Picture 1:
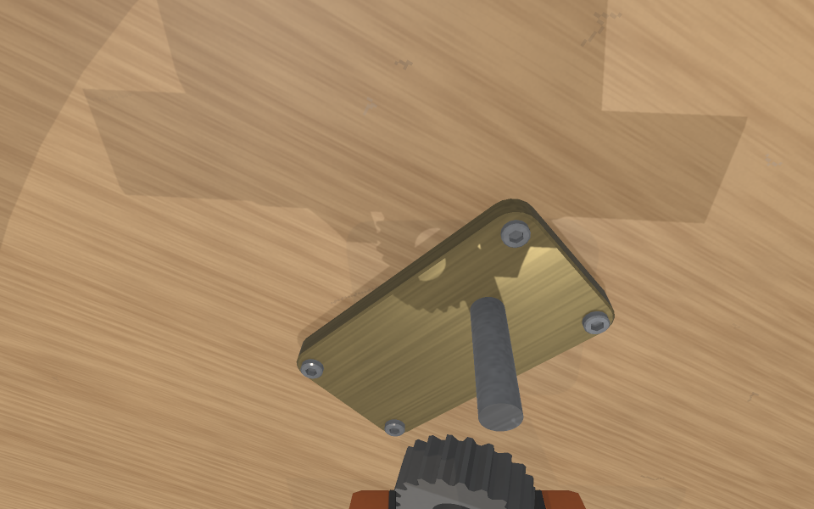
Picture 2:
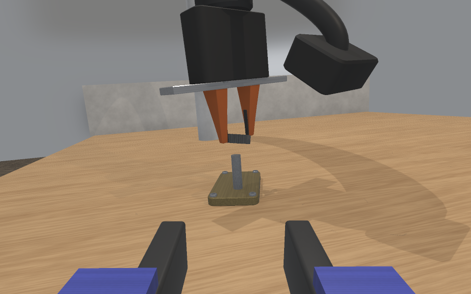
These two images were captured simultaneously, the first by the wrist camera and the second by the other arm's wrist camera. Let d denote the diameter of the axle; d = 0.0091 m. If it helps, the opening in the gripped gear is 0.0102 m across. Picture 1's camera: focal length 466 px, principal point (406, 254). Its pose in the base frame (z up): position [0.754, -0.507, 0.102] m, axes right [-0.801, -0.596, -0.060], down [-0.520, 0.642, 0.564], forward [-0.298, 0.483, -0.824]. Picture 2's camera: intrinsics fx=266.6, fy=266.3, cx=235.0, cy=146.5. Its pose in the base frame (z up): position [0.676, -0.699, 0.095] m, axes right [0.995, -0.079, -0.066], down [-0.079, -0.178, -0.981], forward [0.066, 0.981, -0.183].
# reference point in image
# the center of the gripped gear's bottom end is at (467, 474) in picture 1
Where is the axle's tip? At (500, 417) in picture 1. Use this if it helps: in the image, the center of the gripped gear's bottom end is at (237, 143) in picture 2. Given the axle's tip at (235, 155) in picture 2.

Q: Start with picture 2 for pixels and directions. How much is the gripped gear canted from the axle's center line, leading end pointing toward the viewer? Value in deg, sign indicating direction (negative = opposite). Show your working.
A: If it were straight, the gripped gear would be seen about 80° from end-on
It's seen about 91° from end-on
Its rear end leans 91 - 80 = 11° away from the viewer, so its leading end points toward the viewer
Final answer: +11
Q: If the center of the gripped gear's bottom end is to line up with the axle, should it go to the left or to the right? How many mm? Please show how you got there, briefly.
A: Leading end at (237, 143), axle at (235, 155)
Gap along the axis ≈ 9.8 mm
Pushed straight on, it lands at (237, 153)
Its miss has a component of 2.2 px to the right
Scale that way ≈ 1.04 px/mm
Offset = 2.2 / 1.04 = 2.1 mm
Final answer: 2.1 mm left
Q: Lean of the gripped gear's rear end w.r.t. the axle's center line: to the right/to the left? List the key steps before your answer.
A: Leading end at (237, 143)
10 mm back along its center line: (237, 133)
If it were straight, that would be at (236, 133)
The difference has a component of 1.3 px to the right
At about 1.03 px/mm, that's 1.3 / 1.03 = 1.3 mm
Its rear end leans asin(1.3 / 10) = 7° that way, so its leading end points to the left
Final answer: right
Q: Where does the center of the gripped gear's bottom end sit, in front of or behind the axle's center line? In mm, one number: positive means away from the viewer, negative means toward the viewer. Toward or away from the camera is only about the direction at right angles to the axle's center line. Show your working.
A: Picture 2: leading end at (237, 143), axle at (235, 155)
Picture 1: leading end at (467, 474), axle at (500, 417)
Let g be the gap along the axis, d the offset away from picture 2's camera, and s the offset to the right in picture 2
s ≈ 2.1 mm
In picture 2 it looks 11.3 mm out along the axis: 0.98 g + 0.21 d = 11.3
In picture 1 it looks -7.6 mm across the axis (right is positive): -0.78 d - 0.62 s = -7.6
Solving: g = 9.8 mm, d = 8.1 mm
Final answer: +8.1
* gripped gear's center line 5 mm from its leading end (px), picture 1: (462, 500)
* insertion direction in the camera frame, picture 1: [0.06, -0.56, 0.82]
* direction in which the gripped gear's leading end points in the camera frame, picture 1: [0.27, -0.59, 0.76]
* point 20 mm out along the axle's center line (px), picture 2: (234, 134)
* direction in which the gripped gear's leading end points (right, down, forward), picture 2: [-0.06, 1.00, 0.00]
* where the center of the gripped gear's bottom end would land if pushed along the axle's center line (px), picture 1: (465, 430)
